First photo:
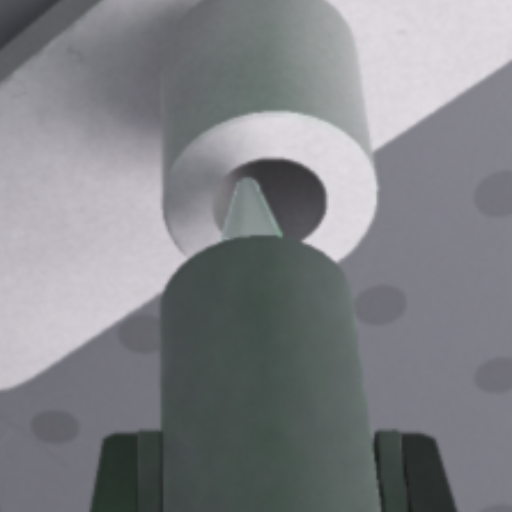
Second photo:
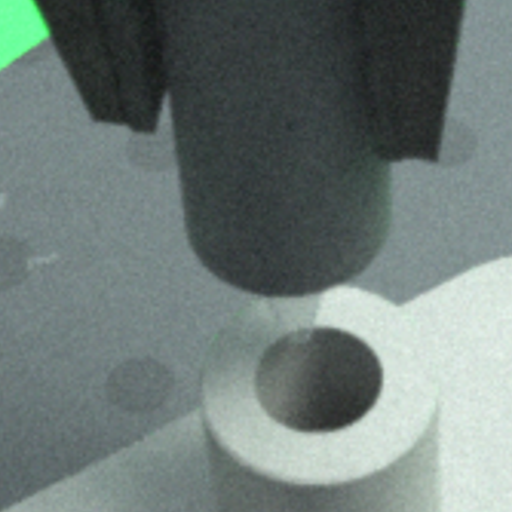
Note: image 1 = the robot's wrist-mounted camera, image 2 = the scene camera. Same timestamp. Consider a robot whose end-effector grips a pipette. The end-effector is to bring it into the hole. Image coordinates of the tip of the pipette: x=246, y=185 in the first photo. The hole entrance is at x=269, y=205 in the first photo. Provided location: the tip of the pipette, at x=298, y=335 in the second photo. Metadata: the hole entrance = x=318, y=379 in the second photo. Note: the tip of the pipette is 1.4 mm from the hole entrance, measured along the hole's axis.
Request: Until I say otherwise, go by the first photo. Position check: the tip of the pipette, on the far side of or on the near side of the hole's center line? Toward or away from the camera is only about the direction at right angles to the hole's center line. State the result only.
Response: near side
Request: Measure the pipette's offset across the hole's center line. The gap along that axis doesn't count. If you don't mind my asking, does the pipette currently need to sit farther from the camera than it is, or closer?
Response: farther
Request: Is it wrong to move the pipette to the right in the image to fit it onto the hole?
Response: No
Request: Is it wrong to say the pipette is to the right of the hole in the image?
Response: Yes
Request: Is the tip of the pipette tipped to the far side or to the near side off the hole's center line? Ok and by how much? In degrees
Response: 0°
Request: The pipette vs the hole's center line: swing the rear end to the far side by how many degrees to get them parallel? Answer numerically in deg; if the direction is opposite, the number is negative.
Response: 0
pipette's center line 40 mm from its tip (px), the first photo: x=269, y=491
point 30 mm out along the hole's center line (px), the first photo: x=285, y=420
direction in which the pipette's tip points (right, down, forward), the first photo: [-0.01, -0.78, 0.62]
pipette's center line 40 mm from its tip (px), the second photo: x=275, y=45
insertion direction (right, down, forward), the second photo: [0.01, 0.62, 0.78]
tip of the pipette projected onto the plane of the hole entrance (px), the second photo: x=298, y=344
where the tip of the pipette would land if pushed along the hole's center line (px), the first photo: x=246, y=177
